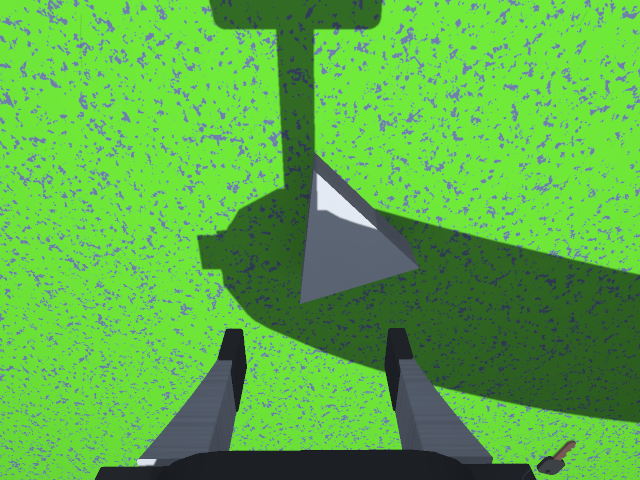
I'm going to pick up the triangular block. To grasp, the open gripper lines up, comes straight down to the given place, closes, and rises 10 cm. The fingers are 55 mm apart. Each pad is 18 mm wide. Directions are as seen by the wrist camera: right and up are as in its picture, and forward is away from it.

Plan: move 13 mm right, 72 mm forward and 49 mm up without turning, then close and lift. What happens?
A finger hits the triangular block on the way in.
